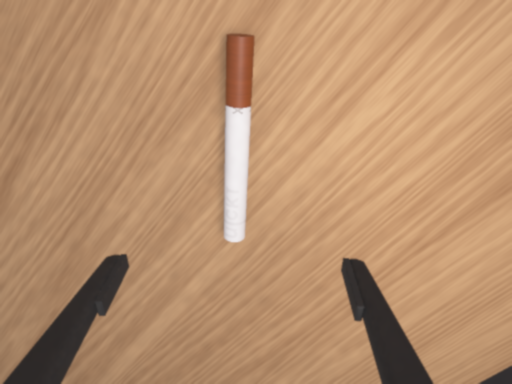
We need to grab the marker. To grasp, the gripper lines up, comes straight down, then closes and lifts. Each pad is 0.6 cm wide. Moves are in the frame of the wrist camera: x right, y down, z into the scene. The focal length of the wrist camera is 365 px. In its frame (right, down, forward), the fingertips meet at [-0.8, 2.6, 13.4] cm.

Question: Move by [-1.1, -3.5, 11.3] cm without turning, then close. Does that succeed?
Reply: No

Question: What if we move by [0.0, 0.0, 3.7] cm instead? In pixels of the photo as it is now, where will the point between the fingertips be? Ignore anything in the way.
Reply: [239, 246]

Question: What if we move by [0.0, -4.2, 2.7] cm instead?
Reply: [238, 153]

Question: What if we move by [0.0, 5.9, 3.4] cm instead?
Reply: [238, 376]

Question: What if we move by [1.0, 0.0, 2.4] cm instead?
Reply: [261, 251]
